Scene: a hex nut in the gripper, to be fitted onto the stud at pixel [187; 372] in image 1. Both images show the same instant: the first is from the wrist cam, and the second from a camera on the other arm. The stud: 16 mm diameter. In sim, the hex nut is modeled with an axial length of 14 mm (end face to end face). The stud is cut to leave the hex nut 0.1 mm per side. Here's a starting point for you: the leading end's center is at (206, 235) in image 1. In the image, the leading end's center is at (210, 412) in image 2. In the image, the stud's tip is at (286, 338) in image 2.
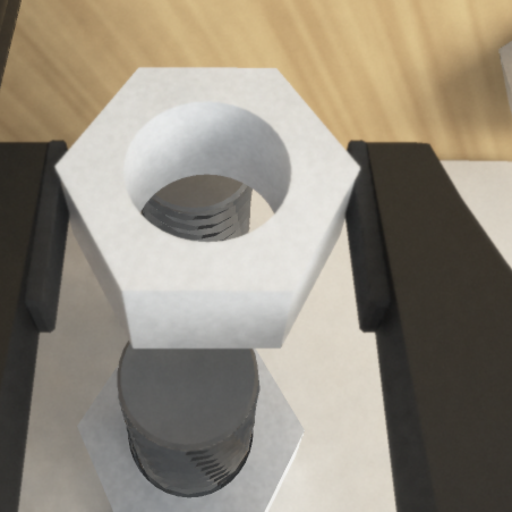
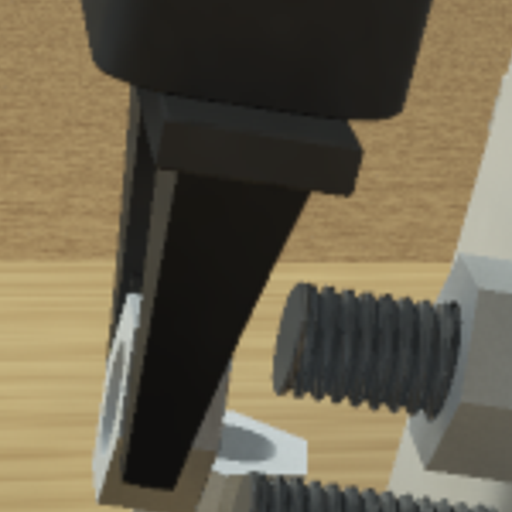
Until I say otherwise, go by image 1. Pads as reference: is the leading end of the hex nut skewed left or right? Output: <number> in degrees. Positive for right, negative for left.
0
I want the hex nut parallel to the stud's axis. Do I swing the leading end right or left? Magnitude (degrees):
0°
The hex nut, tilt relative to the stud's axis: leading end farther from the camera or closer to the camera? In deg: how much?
0°
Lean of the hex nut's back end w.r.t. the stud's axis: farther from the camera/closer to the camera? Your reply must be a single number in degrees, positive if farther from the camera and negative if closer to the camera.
0
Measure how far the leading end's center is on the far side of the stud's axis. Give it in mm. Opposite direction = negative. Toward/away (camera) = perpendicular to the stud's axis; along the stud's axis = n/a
12.6
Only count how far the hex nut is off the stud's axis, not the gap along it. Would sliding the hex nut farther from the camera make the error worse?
Yes
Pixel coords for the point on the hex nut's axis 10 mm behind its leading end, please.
(207, 187)
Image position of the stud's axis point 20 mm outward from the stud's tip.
(183, 294)
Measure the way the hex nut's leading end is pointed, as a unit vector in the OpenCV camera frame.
[-0.01, 0.63, 0.78]
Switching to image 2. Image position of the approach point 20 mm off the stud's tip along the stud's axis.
(138, 316)
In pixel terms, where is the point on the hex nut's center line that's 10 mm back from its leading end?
(138, 402)
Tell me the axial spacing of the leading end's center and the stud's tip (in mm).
7.2 mm
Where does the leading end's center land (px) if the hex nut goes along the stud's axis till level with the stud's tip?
(262, 420)
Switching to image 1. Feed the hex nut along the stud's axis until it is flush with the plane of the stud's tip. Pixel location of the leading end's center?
(206, 265)
